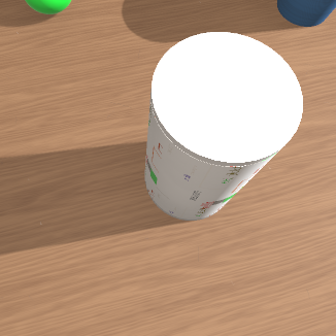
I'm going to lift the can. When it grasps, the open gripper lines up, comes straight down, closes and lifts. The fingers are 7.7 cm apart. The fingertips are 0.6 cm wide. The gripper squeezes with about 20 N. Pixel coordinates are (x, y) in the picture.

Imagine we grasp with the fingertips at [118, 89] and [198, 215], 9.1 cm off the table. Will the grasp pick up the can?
No
